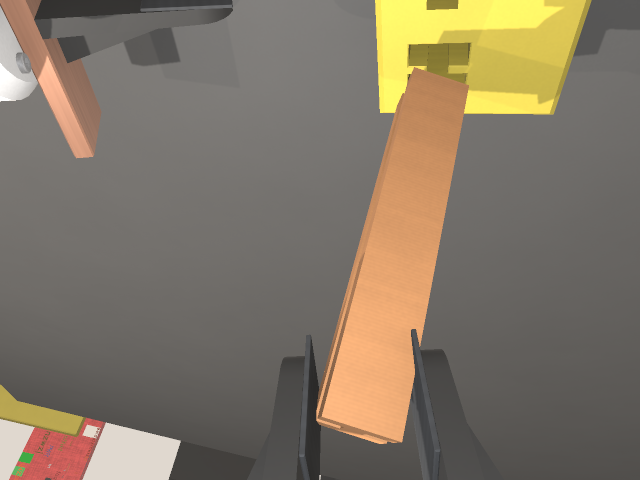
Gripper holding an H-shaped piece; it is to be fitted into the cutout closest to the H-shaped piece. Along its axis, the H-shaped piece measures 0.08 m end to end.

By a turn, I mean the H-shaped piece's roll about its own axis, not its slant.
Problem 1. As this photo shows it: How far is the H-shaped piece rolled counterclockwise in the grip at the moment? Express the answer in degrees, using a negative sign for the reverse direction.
-14.7
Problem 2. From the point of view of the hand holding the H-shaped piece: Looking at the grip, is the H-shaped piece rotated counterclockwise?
No
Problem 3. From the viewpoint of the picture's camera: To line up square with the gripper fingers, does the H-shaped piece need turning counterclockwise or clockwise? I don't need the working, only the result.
Counterclockwise
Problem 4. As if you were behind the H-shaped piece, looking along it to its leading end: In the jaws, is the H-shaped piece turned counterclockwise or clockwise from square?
Clockwise
